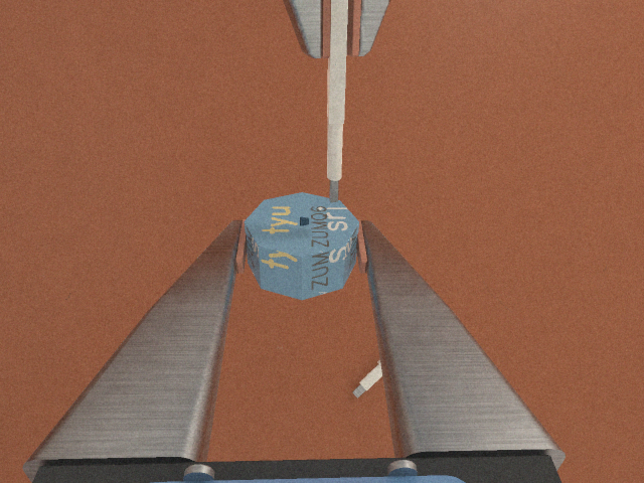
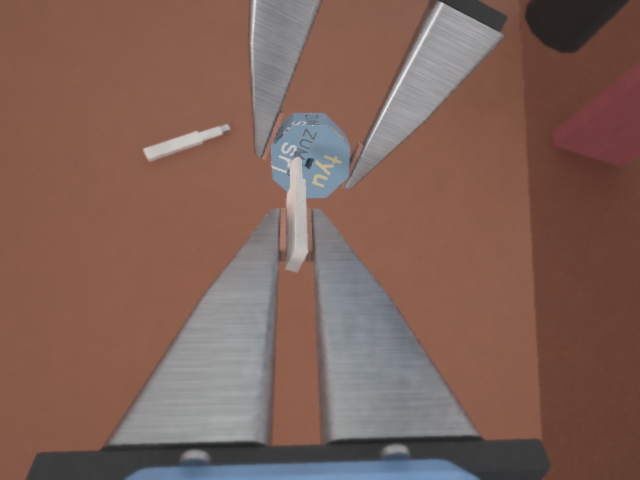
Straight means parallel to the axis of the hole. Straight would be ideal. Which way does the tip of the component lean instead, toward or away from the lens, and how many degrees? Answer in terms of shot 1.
Toward the lens, 7.8°
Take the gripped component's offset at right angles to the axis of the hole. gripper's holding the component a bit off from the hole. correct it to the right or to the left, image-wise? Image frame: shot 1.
to the left
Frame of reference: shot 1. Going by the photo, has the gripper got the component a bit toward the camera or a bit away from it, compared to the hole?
A bit toward the camera, 4.5 mm.
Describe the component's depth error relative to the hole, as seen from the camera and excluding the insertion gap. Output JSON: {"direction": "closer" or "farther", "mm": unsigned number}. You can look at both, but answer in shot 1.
{"direction": "closer", "mm": 4.5}
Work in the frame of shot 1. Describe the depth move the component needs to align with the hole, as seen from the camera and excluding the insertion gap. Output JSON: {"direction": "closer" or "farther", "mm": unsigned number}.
{"direction": "farther", "mm": 4.5}
